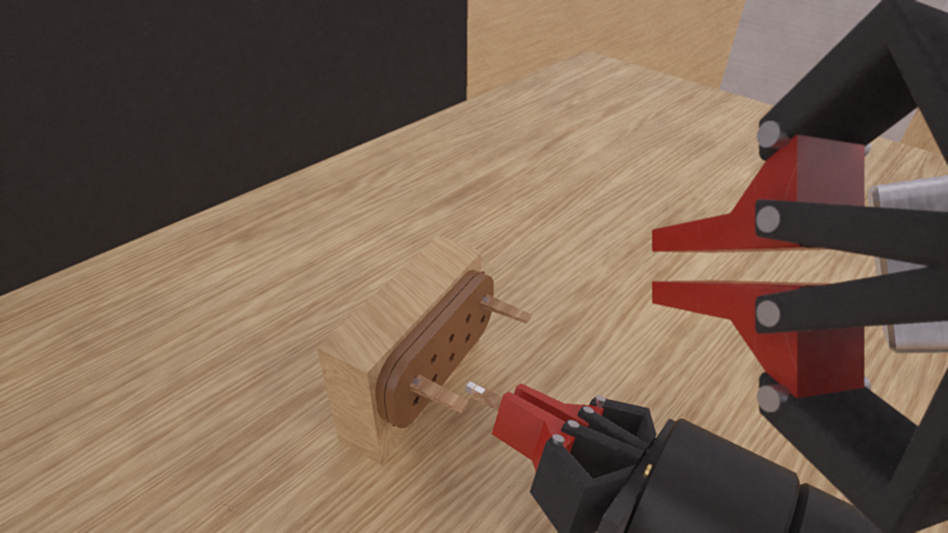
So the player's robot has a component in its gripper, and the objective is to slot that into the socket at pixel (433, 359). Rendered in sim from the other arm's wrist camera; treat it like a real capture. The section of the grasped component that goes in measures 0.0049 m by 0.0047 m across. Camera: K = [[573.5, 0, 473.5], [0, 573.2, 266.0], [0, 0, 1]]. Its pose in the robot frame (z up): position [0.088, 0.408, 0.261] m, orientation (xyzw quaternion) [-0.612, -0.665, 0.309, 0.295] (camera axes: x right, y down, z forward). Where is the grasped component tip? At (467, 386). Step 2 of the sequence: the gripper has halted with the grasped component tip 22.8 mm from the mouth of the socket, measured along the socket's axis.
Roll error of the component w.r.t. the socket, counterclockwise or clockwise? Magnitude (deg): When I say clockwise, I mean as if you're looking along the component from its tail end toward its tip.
Hard to tell from this view: probably between 59° clockwise and 17° clockwise. A closer look or another angle would help.
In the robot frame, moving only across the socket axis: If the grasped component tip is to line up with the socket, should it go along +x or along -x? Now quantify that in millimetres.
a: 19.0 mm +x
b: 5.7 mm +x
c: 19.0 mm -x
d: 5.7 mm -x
d
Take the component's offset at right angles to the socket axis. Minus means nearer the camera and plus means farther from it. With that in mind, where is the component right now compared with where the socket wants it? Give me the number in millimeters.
-4.4 mm
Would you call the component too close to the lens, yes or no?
Yes
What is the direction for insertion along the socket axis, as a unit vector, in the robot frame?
[-0.44, -0.90, 0.00]
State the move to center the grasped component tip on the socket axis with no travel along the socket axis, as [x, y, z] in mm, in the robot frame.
[-5.7, 2.8, -0.9]
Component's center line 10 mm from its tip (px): (486, 396)
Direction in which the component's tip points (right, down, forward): [-0.82, -0.35, 0.45]
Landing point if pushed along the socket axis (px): (426, 366)
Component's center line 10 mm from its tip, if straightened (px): (487, 395)
